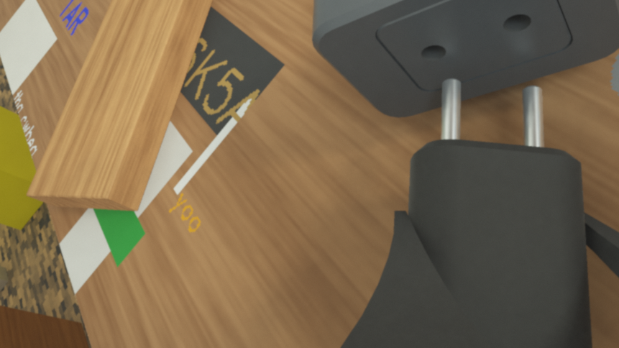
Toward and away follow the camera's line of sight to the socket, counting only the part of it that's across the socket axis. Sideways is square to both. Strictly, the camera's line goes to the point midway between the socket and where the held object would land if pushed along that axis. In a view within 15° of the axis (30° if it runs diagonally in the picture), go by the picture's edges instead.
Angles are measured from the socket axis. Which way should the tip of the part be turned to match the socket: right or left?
Left
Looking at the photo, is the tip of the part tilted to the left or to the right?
To the right.
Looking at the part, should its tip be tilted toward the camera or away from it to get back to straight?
away
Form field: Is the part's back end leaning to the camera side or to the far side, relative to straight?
The back end leans 9° to the far side.
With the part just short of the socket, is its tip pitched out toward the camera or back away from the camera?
Out toward the camera
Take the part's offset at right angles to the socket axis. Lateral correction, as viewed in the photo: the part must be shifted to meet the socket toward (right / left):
Left
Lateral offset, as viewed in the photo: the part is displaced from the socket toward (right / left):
Right
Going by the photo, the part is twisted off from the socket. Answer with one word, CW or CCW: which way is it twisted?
CW
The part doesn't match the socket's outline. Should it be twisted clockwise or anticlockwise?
anticlockwise
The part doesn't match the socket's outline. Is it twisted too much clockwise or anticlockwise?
clockwise
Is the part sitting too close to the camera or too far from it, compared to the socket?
Too far
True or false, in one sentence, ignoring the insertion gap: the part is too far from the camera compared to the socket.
True, it is too far from the camera.
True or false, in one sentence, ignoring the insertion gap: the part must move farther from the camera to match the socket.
False, it must not move farther from the camera.
